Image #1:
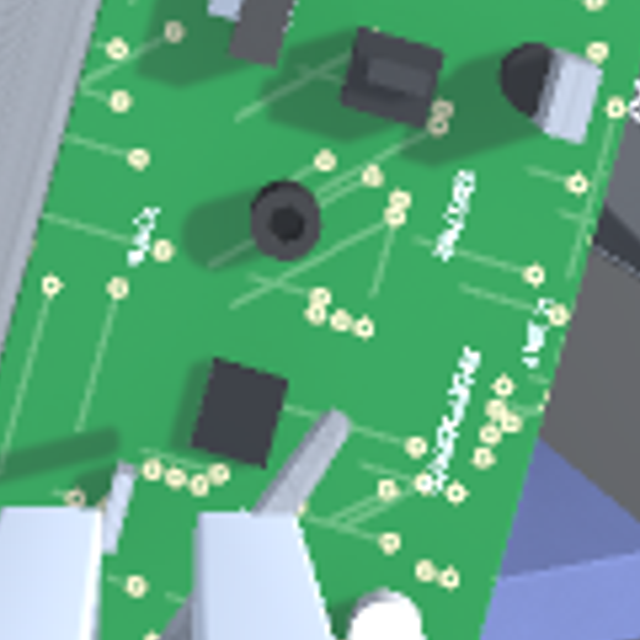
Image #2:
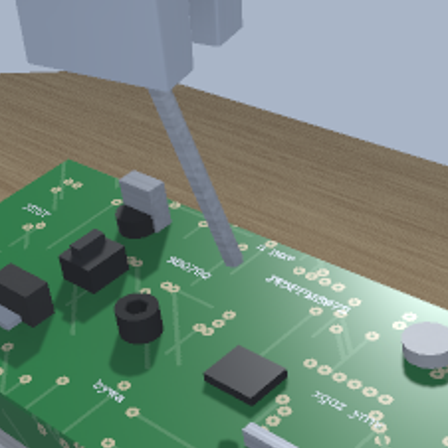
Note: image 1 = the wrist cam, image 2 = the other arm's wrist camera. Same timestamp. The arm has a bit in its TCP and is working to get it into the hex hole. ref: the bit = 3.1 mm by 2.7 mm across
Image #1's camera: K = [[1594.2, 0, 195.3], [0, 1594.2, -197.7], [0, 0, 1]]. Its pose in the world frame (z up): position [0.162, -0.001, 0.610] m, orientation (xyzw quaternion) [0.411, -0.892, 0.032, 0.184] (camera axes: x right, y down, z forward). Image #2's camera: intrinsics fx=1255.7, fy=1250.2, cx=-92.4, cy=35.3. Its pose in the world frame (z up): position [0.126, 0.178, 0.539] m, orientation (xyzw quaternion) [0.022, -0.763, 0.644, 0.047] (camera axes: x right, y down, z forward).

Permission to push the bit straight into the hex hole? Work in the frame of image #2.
Not yet. Tilt the bit's back end 10° right and 12° to the far side, pivoting on its tip. Roll it 14° clockwise, as seen from its back end. Move the bit 16.2 mm left and 5.2 mm to the far side. Then slide it straight in.
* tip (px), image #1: (334, 424)
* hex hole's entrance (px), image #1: (285, 225)
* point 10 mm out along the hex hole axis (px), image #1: (287, 251)
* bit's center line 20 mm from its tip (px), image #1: (282, 500)
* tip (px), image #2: (234, 261)
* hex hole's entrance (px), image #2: (136, 306)
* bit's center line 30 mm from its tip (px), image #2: (174, 122)
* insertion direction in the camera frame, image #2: [0.24, 0.89, 0.39]
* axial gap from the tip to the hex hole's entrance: 9.6 mm
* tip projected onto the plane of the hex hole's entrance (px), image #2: (243, 311)
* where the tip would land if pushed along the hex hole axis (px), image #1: (330, 389)
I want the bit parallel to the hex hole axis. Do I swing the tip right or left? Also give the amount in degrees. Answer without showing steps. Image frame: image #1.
left, 15°
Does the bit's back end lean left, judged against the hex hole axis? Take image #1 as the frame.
yes
